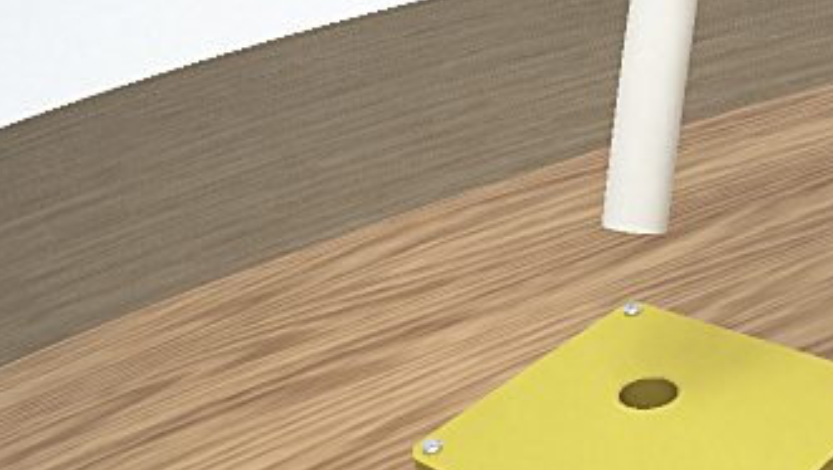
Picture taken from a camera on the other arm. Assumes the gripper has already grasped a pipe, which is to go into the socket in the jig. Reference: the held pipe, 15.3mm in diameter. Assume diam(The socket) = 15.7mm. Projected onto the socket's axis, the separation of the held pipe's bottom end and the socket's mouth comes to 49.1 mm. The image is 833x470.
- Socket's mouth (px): (648, 390)
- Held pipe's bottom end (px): (634, 227)
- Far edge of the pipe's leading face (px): (632, 223)
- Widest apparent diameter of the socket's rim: 60 px
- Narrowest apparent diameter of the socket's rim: 32 px
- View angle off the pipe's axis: 82°
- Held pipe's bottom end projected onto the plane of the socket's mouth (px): (653, 403)
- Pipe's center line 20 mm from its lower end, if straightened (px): (627, 148)
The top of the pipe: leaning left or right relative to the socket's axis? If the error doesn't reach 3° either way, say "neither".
Right
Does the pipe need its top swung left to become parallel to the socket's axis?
Yes
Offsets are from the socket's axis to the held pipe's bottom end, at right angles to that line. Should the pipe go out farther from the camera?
Yes
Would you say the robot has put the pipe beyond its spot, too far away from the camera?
No
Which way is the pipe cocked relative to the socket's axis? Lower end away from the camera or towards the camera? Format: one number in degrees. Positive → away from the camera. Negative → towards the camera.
-16
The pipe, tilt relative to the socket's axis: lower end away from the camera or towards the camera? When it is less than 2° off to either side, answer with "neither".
Towards
